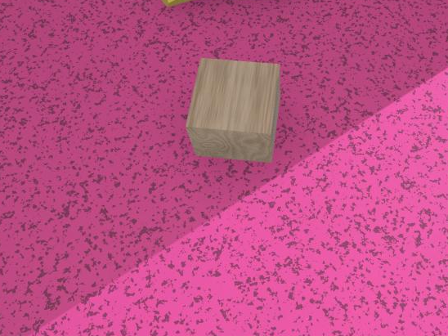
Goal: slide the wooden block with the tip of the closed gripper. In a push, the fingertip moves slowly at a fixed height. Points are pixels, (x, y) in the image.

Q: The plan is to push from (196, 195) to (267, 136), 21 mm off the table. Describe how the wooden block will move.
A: It slides, and turns counterclockwise by about 25° (seen from above).
